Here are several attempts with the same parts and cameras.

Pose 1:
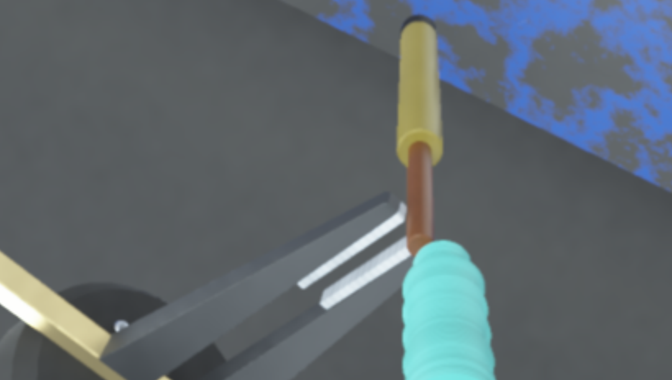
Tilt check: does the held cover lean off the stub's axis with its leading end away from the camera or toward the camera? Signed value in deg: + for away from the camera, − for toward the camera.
0
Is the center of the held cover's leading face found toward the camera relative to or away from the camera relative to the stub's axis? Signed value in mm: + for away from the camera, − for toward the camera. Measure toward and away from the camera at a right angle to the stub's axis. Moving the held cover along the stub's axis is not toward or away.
0.7

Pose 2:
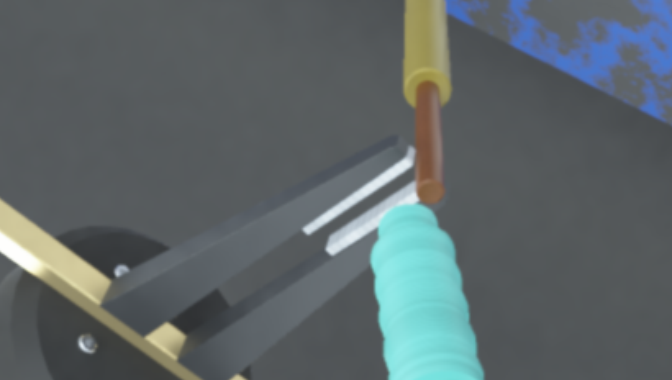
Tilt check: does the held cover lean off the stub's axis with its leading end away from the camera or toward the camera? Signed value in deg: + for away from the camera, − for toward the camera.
-6
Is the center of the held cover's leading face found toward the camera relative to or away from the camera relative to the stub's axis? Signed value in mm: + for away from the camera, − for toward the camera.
2.9

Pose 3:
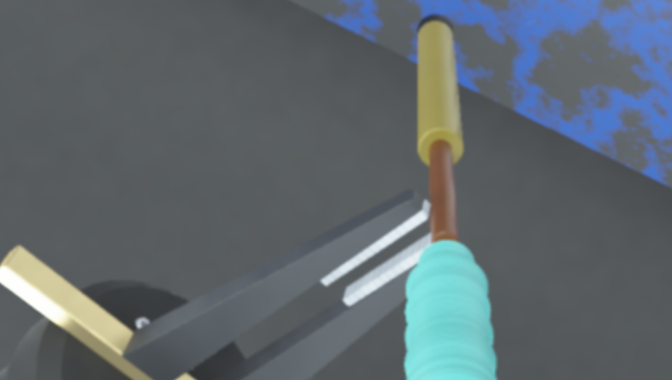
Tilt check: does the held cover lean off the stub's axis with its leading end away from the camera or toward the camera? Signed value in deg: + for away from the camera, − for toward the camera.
0
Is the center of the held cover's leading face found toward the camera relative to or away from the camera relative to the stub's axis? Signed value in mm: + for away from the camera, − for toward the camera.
0.0

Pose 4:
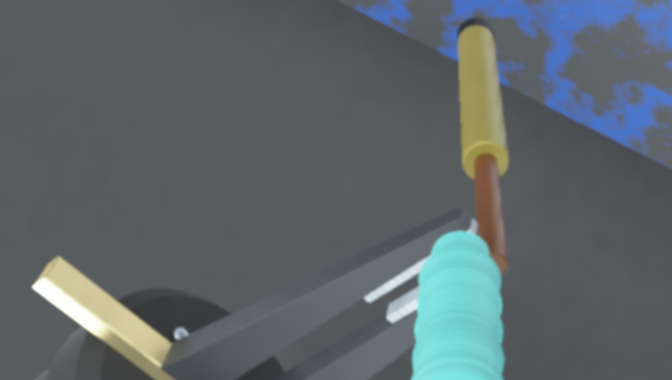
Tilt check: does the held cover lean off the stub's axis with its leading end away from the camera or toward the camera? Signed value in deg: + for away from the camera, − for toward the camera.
-1
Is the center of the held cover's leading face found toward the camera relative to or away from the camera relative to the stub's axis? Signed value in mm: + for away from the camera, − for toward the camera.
-4.8

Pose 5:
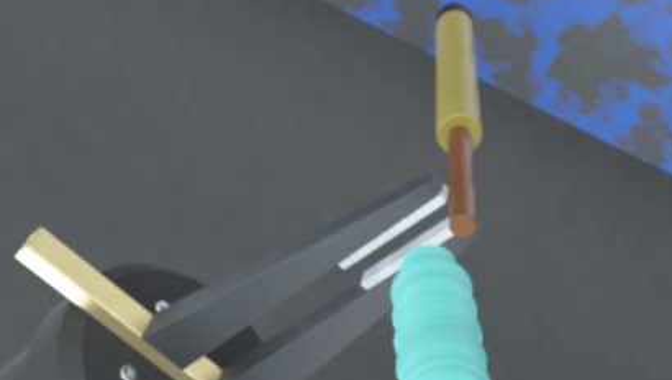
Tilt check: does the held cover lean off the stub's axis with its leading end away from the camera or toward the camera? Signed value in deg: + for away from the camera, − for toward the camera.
1
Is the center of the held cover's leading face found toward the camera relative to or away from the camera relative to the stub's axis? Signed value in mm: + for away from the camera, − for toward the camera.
3.4

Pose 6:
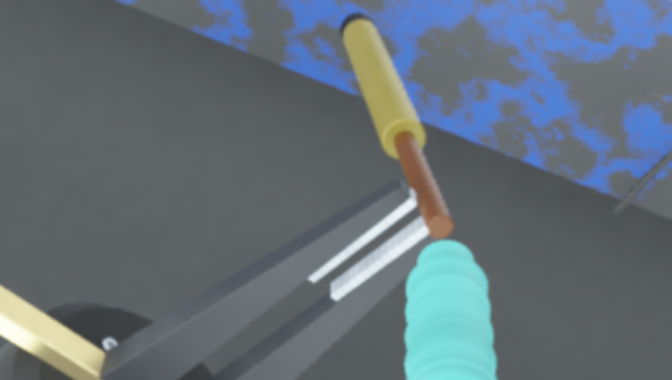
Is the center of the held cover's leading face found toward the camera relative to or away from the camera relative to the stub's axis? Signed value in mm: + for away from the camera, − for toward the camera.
-0.8

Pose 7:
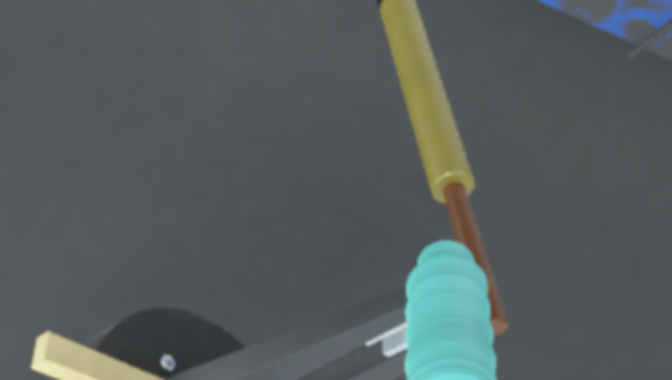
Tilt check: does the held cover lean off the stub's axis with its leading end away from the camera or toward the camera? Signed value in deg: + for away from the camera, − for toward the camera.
19
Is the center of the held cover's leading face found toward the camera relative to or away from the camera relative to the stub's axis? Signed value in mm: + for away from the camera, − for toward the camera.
-31.0

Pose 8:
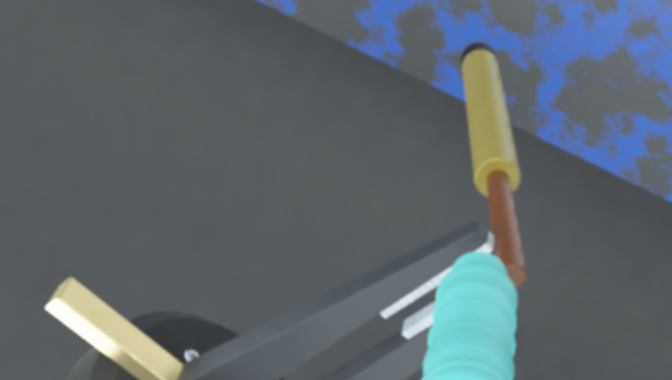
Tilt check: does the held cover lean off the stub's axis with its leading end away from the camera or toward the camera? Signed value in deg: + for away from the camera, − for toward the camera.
2
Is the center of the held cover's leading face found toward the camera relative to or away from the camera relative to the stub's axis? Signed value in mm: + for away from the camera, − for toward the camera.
-2.4
